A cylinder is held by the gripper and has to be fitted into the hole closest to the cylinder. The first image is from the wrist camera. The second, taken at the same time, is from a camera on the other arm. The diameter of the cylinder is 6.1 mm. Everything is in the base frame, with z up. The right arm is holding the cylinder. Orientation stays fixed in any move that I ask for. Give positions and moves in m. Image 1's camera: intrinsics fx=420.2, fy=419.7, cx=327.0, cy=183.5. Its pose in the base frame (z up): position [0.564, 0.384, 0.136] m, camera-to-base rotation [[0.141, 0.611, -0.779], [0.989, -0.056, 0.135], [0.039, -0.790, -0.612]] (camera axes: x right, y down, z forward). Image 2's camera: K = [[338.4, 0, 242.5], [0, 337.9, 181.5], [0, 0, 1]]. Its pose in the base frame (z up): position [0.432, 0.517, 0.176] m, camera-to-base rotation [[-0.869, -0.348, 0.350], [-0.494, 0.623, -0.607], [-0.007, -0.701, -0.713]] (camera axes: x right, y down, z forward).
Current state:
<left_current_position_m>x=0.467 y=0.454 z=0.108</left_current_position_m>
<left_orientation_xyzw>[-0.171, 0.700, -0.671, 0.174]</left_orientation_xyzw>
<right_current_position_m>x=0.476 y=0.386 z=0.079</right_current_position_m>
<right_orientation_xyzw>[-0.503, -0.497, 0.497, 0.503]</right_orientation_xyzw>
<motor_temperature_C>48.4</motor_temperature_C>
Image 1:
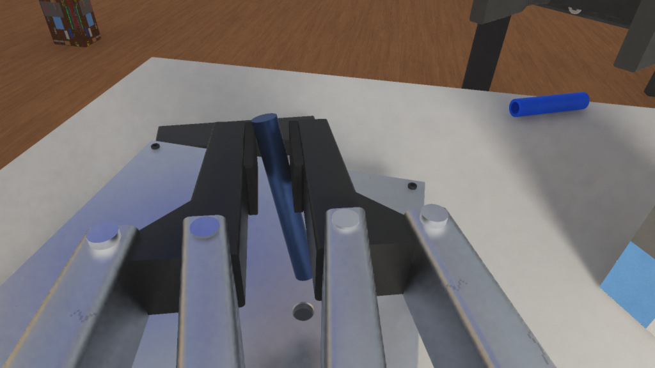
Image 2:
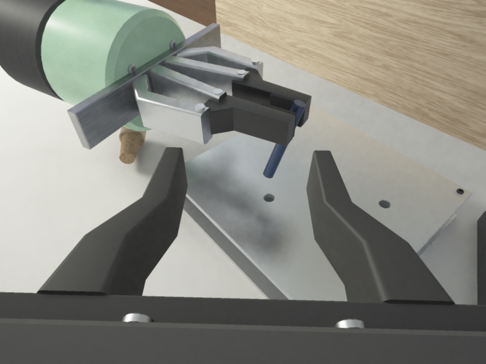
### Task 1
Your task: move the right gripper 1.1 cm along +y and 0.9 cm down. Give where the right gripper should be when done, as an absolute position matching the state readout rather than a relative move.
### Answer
x=0.476 y=0.397 z=0.070
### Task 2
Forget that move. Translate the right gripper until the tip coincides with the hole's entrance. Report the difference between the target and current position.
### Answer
x=-0.001 y=0.000 z=-0.019
